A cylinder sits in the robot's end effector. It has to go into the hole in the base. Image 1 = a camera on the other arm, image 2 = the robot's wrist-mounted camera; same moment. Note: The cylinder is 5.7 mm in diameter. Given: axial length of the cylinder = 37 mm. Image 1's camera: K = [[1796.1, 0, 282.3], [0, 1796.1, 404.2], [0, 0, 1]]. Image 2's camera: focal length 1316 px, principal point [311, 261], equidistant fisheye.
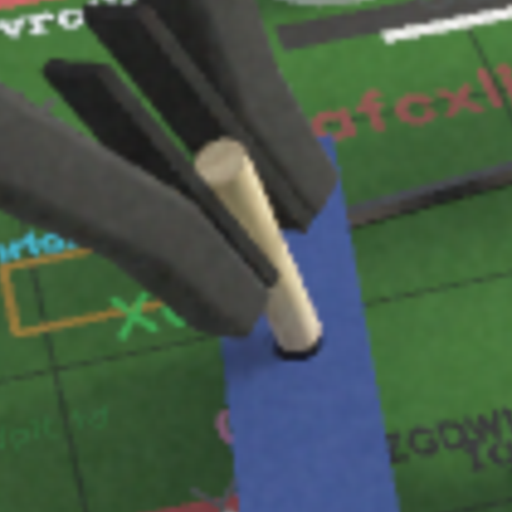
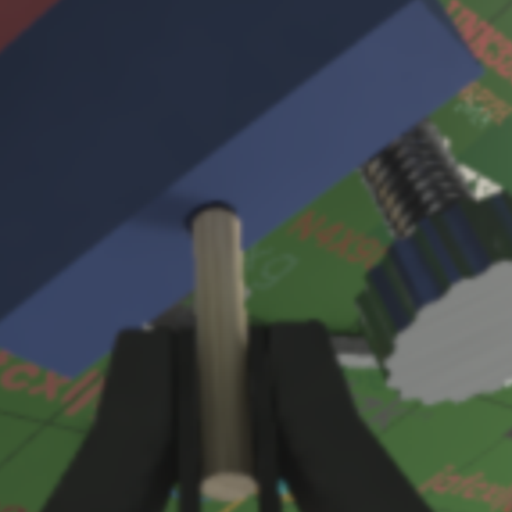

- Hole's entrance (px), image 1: [295, 340]
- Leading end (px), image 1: [297, 331]
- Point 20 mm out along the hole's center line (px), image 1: [288, 225]
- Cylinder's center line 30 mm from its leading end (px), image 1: [238, 199]
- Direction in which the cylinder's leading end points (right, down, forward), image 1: [0.23, 0.45, 0.86]
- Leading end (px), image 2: [216, 225]
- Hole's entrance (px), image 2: [208, 221]
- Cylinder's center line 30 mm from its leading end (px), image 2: [225, 429]
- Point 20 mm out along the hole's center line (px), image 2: [261, 348]
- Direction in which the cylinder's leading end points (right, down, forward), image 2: [-0.08, -0.76, 0.65]
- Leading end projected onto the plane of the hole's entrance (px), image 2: [214, 219]
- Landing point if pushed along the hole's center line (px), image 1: [298, 336]

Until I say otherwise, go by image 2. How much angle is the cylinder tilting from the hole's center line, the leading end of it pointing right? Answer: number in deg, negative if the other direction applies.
15

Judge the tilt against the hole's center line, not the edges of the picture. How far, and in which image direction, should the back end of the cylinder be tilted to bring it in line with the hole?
15° to the right

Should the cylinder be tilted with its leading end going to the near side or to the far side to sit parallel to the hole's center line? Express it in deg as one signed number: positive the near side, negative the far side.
7

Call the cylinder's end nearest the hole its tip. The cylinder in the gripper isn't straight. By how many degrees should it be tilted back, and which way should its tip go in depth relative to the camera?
7°, tip toward the camera

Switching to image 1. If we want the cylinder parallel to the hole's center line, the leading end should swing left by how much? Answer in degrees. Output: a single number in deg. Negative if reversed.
11
